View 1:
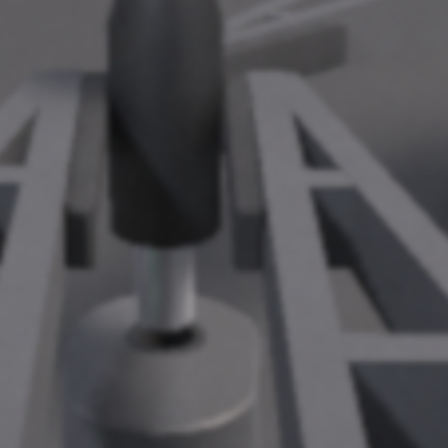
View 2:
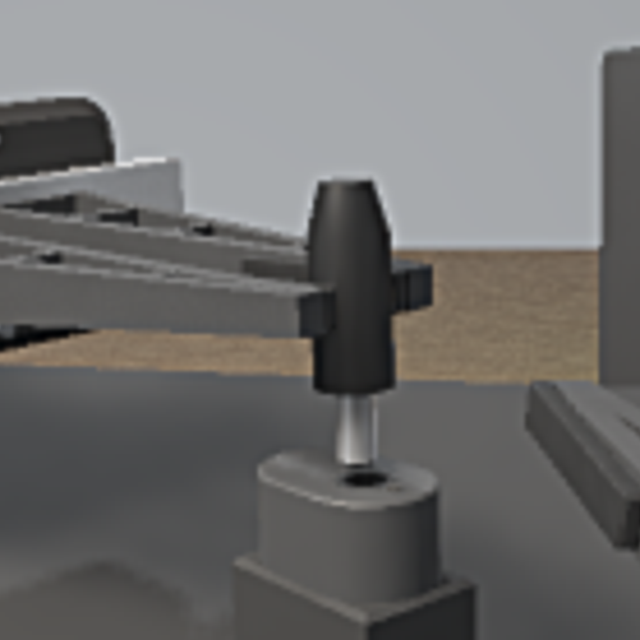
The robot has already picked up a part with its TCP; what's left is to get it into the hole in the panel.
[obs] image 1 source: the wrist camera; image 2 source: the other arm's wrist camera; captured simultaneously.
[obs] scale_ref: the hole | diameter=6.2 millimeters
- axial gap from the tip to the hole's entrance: 2.0 mm
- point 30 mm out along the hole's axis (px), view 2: (358, 264)

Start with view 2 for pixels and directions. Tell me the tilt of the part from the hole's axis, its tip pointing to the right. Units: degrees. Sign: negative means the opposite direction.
1
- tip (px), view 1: (164, 323)
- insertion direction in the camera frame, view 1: [-0.01, 0.95, 0.33]
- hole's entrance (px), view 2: (364, 479)
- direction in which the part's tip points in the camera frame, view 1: [0.00, 0.94, 0.35]
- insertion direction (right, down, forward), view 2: [0.08, 0.97, 0.25]
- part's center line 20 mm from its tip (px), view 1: (165, 140)

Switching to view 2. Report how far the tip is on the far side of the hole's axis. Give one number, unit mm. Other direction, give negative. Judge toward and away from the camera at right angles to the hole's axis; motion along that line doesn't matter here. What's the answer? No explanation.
1.0

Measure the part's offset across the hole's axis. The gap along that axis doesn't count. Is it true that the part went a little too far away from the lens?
Yes
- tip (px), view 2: (358, 463)
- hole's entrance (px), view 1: (165, 336)
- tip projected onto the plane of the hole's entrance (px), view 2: (359, 477)
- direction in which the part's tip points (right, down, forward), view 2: [0.09, 0.97, 0.22]
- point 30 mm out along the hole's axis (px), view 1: (168, 55)
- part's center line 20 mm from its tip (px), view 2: (351, 321)
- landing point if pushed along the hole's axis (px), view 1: (164, 341)

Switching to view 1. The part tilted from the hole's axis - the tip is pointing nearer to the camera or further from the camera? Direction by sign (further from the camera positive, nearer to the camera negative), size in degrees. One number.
2
